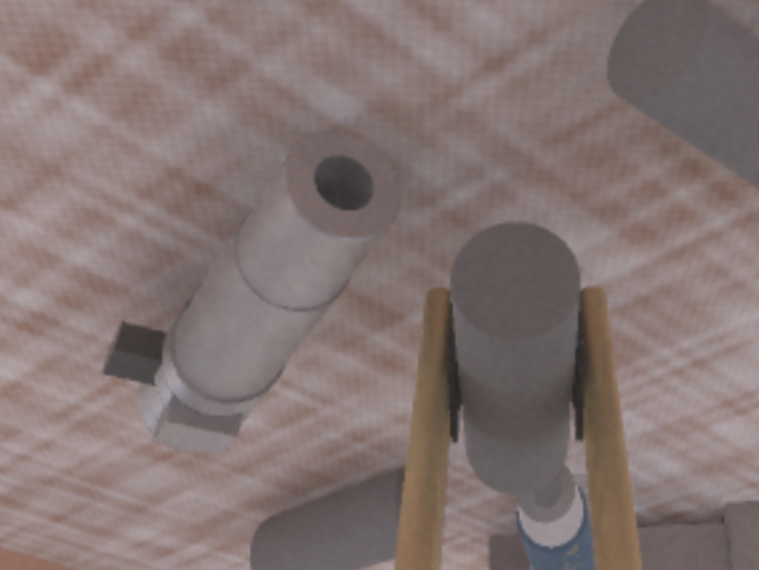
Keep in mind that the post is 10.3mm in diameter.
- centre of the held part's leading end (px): [516, 439]
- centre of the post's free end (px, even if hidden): [541, 474]
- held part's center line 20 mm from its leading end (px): [516, 371]
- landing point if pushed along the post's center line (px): [526, 471]
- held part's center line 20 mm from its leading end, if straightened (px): [497, 371]
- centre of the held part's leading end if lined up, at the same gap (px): [533, 442]
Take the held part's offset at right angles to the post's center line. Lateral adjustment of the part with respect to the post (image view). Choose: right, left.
Right
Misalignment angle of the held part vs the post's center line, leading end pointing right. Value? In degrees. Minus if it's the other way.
-7
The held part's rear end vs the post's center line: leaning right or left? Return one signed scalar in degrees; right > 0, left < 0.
+7
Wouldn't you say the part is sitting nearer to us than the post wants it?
No
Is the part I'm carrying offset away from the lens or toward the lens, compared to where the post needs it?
It's offset away from the lens.
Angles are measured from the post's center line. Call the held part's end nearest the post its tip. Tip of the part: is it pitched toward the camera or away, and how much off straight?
Away, 2°
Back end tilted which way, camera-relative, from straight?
Toward the camera.
